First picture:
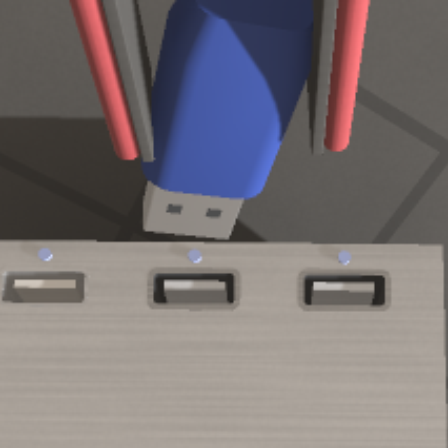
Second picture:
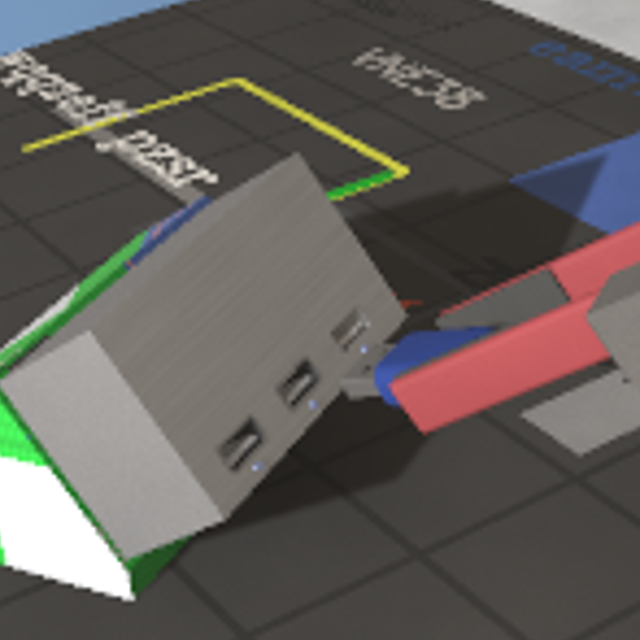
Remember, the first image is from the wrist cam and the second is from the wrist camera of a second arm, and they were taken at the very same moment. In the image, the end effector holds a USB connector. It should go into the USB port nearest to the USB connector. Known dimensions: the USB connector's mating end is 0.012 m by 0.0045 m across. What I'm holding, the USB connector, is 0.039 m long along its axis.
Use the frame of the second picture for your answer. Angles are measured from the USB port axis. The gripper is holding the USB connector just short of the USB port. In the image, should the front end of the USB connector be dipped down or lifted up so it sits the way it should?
down

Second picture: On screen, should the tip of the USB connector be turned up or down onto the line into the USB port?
down

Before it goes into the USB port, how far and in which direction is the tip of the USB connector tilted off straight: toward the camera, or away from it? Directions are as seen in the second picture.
12.3° away from the camera

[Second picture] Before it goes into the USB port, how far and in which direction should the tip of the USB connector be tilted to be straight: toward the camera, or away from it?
12.3° toward the camera

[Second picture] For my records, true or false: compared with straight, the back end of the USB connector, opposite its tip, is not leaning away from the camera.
True

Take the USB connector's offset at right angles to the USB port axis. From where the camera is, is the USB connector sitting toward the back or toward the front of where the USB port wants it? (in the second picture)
back

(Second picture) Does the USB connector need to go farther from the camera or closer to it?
Closer to the camera, by 0.7 mm.

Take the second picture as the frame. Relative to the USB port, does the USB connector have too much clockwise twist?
No.

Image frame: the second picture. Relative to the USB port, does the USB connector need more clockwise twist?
Yes.

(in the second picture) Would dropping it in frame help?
No
